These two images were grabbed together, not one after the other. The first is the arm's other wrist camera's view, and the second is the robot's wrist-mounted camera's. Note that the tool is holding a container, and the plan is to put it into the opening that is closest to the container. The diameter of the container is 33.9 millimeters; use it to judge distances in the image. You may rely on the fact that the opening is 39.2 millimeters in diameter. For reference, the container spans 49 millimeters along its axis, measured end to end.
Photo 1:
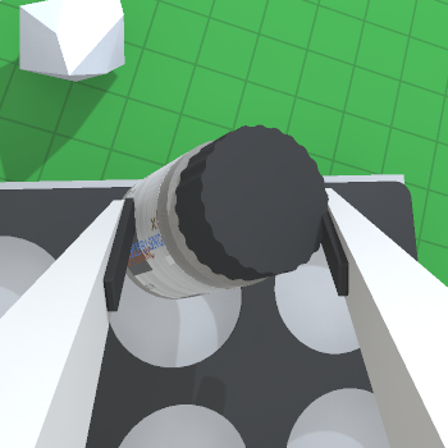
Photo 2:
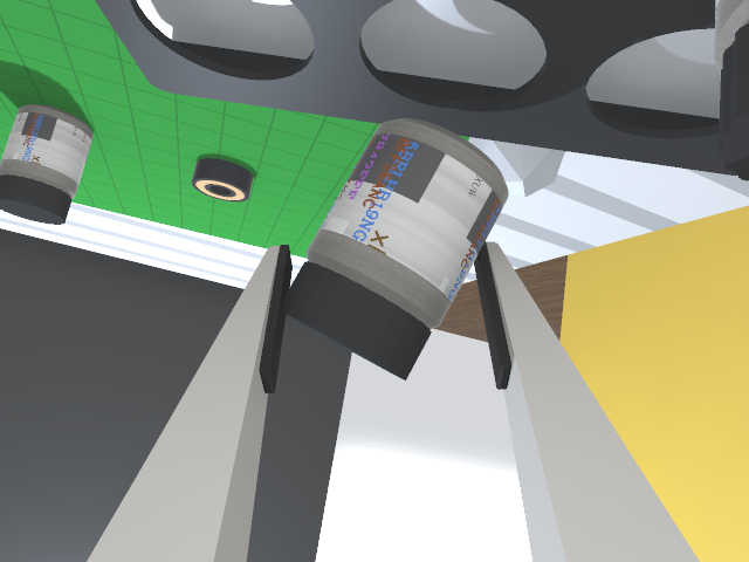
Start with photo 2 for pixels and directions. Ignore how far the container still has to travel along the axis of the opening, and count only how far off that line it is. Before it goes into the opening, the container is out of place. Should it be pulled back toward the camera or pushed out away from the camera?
Pulled back
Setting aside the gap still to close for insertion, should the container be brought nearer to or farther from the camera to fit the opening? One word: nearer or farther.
nearer
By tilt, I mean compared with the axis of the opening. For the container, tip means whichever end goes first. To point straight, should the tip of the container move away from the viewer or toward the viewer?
away
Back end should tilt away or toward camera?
toward
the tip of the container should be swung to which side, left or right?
left
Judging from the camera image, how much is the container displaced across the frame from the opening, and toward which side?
2.2 mm toward the right
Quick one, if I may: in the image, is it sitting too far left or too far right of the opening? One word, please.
right
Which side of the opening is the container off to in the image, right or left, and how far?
Right, 2.2 mm
